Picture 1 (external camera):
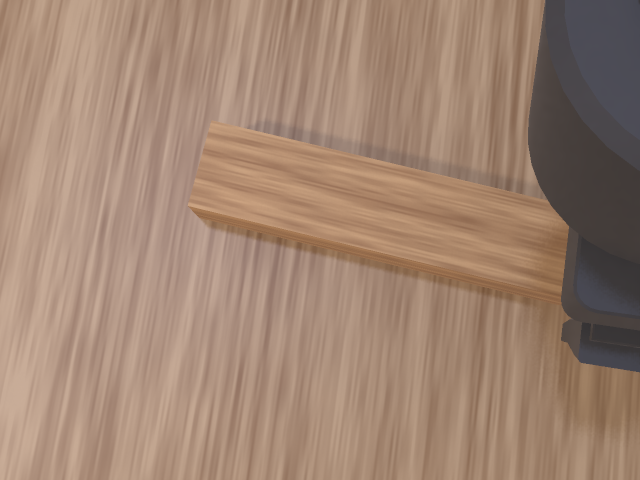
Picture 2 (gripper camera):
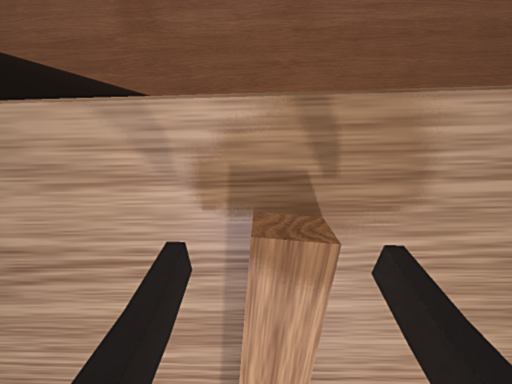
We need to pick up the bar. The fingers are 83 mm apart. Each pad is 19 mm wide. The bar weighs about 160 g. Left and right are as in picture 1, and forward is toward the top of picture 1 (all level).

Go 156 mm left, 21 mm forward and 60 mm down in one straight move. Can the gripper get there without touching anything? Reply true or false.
false
